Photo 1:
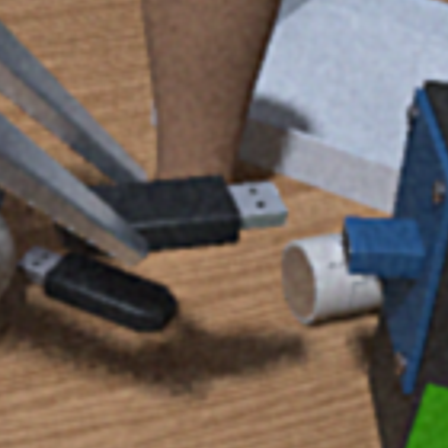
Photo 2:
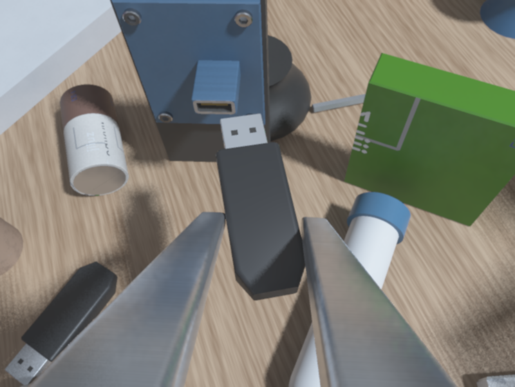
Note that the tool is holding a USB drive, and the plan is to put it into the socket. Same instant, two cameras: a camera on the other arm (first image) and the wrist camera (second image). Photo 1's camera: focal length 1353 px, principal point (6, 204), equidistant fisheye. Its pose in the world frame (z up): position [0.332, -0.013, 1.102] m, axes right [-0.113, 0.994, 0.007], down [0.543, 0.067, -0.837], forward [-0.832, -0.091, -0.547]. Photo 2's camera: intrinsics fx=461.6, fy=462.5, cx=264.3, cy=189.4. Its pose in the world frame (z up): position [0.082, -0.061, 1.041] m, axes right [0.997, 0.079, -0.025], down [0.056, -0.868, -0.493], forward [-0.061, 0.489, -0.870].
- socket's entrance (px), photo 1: (345, 245)
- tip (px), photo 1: (279, 203)
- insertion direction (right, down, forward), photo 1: [1.00, 0.05, -0.07]
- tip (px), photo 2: (240, 120)
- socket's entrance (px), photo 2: (214, 107)
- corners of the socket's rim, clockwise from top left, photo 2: (196, 102), (231, 103), (232, 112), (198, 111)
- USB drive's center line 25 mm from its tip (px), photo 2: (255, 193)
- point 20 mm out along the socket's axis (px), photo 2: (208, 154)
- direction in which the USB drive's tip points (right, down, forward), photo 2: [-0.18, -0.86, 0.47]
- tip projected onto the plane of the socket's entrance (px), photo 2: (245, 69)
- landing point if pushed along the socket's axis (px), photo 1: (364, 208)
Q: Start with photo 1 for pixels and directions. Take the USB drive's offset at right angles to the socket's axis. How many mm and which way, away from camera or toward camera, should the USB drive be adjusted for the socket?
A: 21 mm away from the camera.
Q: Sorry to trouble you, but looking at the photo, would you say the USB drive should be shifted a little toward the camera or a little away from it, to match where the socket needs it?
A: away
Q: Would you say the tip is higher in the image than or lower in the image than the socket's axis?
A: higher
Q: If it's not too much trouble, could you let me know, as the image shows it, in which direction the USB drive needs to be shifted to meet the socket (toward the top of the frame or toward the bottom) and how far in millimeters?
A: Toward the bottom of the frame, 9 mm
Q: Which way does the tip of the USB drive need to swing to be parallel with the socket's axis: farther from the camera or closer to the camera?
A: closer
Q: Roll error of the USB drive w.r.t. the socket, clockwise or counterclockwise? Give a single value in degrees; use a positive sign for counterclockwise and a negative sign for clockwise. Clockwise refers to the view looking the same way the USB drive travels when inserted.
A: -3
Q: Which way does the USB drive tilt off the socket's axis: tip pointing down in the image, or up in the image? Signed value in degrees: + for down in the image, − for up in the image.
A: -8
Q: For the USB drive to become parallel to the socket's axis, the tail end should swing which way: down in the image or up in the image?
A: up
